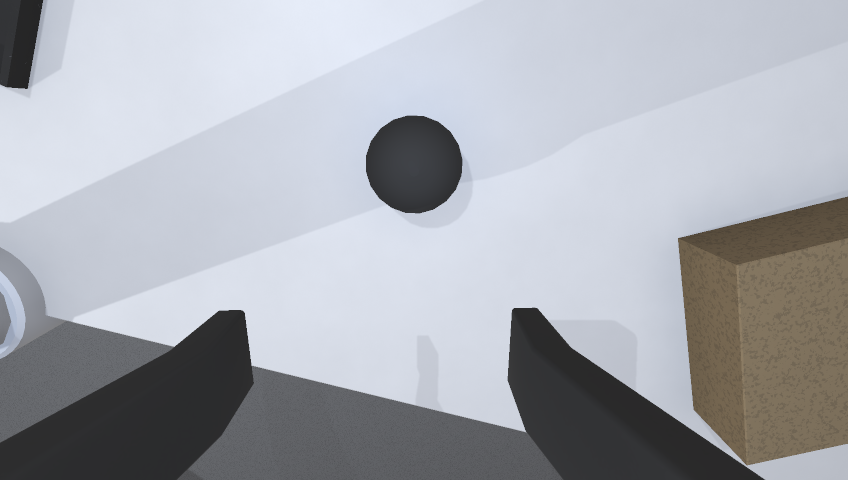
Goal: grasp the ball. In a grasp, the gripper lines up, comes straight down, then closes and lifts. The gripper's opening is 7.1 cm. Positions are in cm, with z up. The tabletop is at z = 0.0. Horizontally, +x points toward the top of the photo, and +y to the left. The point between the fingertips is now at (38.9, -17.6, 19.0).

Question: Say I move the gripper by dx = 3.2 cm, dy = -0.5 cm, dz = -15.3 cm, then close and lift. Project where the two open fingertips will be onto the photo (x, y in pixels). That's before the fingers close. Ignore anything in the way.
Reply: (348, 166) and (467, 166)

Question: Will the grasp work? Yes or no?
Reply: Yes

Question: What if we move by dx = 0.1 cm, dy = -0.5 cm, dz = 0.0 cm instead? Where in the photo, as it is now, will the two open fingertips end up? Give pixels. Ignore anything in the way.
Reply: (268, 345) and (528, 343)

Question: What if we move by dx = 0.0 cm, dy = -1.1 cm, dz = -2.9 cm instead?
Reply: (314, 303) and (523, 302)

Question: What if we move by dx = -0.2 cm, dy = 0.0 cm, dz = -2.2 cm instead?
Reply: (276, 318) and (494, 317)

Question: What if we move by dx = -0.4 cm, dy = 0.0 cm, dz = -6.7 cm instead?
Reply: (309, 274) and (475, 273)

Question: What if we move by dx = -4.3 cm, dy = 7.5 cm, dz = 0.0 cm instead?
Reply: (10, 478) and (251, 475)

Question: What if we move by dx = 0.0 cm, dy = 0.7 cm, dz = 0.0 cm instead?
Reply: (221, 349) and (482, 346)

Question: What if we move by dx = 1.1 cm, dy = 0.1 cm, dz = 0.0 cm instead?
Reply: (241, 312) and (508, 310)

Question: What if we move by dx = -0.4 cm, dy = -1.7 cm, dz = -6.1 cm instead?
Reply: (347, 280) and (518, 278)
